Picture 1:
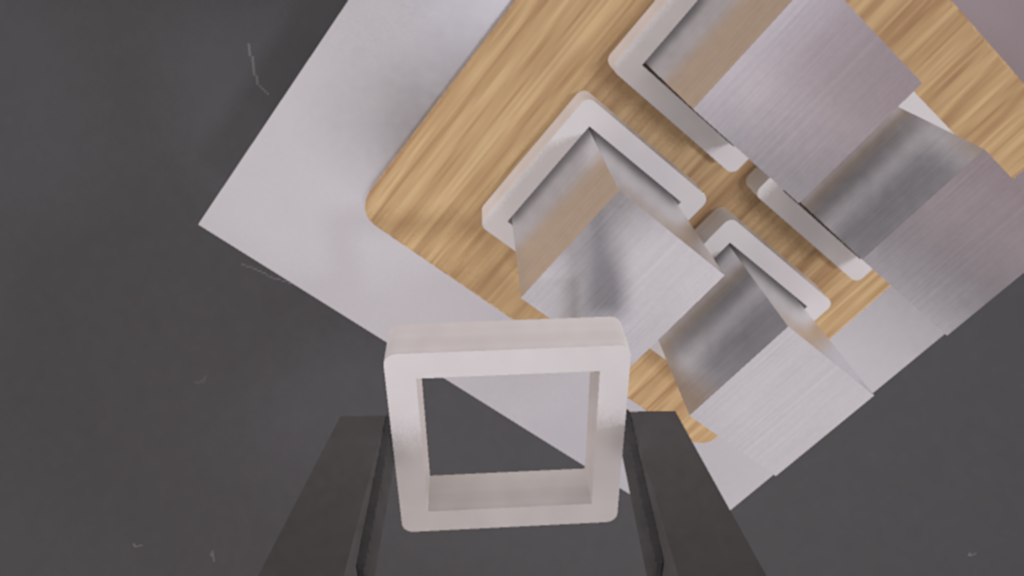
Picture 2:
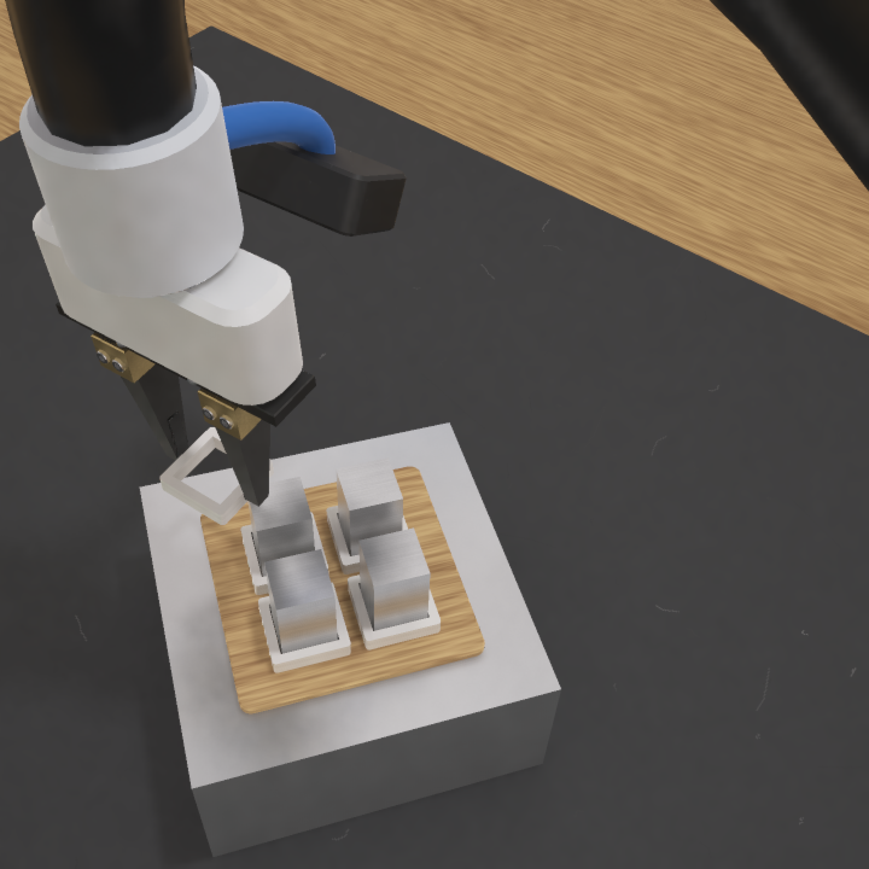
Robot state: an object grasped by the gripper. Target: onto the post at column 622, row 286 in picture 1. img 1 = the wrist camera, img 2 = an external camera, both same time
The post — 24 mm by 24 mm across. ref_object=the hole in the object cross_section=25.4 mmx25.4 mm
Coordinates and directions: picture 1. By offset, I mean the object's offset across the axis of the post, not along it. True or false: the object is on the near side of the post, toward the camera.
False

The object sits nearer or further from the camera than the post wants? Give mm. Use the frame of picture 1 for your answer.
Further, 9 mm.

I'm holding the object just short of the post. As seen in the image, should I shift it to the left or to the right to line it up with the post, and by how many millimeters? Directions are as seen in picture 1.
To the right, 22 mm

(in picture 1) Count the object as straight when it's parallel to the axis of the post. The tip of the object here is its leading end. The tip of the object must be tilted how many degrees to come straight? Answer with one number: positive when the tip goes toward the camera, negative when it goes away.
-2.1°

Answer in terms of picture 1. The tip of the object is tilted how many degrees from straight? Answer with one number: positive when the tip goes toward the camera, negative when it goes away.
+2.1°

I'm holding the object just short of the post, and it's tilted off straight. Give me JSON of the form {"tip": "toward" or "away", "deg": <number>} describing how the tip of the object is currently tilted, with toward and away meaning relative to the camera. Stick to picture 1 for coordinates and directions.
{"tip": "toward", "deg": 2.1}
